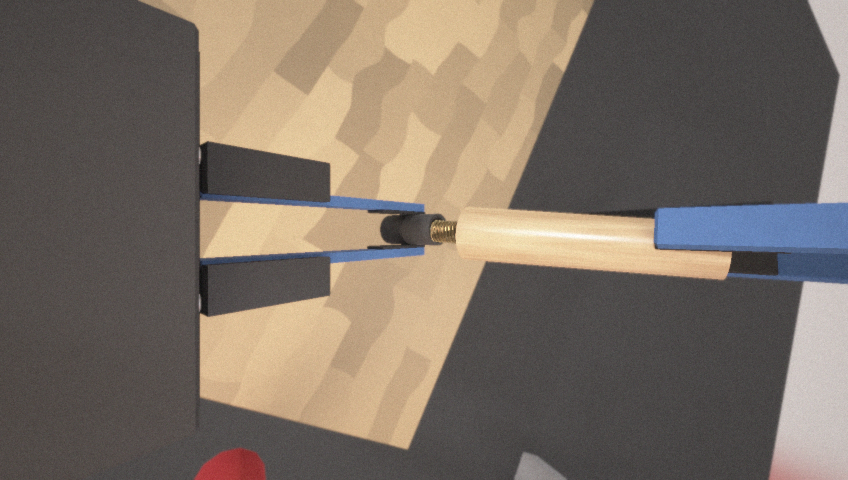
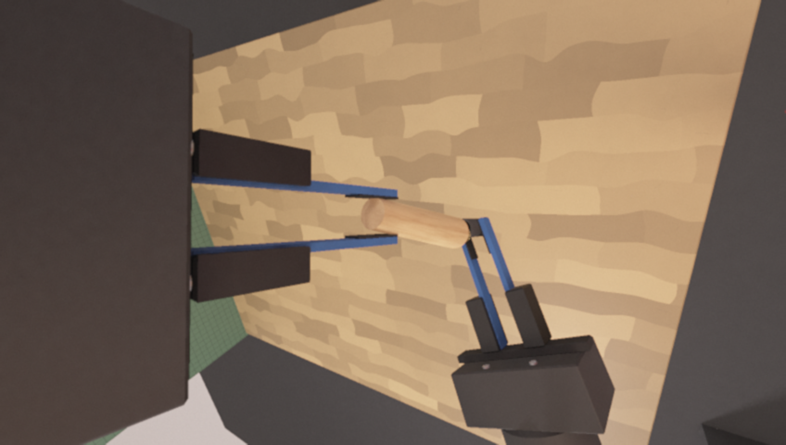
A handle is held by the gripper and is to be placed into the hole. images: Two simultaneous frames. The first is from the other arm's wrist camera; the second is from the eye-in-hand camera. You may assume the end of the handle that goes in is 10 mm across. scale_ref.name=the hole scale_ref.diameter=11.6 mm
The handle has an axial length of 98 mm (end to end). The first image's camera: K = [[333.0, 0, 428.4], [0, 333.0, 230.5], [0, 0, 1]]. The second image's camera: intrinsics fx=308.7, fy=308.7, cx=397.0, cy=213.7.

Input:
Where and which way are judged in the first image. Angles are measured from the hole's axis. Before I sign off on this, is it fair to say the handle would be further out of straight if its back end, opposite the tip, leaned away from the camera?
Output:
Yes

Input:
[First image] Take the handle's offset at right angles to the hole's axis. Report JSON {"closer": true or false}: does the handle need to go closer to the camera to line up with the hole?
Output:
{"closer": false}

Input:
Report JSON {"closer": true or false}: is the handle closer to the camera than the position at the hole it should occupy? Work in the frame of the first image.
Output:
{"closer": true}

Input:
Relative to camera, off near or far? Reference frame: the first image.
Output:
Near

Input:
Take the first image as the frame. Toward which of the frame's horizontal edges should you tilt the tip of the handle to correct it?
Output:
Toward the bottom edge
